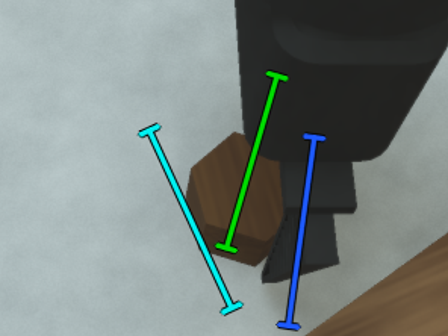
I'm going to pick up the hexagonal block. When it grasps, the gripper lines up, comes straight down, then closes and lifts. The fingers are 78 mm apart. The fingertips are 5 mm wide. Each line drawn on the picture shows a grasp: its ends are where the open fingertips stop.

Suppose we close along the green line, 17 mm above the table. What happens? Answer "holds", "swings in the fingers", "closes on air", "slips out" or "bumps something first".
holds
